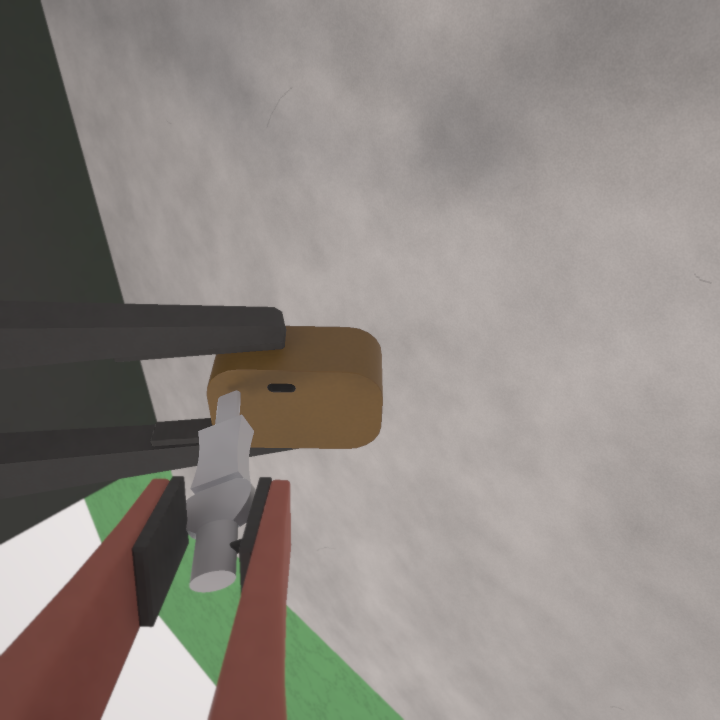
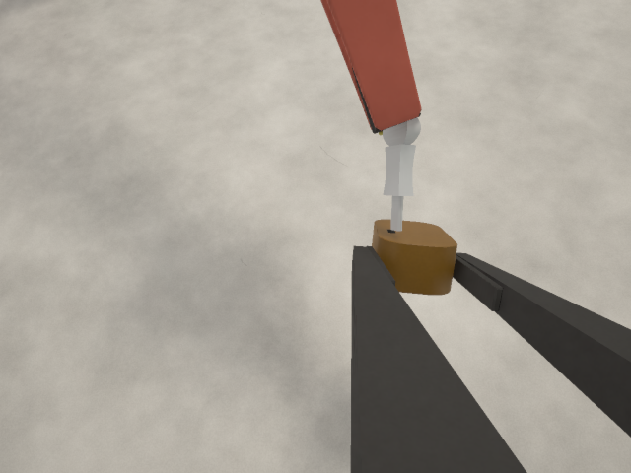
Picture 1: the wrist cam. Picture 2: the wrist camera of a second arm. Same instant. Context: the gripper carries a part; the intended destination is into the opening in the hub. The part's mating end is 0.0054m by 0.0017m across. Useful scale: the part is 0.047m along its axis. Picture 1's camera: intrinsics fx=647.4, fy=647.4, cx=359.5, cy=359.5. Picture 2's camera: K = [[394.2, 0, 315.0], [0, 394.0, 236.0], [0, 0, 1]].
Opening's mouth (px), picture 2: (391, 231)
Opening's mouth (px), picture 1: (281, 388)
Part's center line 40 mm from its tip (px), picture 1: (215, 548)
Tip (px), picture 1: (229, 396)
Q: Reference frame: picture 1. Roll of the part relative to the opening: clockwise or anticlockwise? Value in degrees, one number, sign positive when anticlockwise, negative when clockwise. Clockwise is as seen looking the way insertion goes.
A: 23
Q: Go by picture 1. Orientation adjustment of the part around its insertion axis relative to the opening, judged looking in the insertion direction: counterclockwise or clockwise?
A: clockwise
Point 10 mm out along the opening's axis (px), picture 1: (276, 420)
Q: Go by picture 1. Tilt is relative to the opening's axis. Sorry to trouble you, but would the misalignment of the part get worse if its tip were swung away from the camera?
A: Yes
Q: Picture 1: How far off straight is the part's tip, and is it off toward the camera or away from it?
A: 5°, away from the camera
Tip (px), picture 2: (396, 230)
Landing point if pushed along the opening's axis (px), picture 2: (395, 238)
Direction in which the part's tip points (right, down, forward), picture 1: [-0.10, -0.61, 0.79]
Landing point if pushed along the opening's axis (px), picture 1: (231, 387)
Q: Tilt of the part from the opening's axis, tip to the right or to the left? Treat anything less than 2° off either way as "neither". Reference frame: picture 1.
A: Left
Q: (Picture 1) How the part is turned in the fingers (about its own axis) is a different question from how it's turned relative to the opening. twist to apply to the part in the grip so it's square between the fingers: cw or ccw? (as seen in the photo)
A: cw
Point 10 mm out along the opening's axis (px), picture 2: (394, 203)
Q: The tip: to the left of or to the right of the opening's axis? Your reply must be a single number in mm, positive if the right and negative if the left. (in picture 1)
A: -10.9
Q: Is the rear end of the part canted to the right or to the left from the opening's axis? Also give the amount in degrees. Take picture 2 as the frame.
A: Left, 4°
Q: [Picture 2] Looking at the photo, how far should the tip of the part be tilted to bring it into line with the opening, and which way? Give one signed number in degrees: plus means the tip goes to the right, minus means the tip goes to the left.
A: -4°
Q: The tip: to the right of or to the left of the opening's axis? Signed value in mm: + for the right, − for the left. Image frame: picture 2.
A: 1.6
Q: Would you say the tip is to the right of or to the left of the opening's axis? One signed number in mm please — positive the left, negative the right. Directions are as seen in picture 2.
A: -1.6
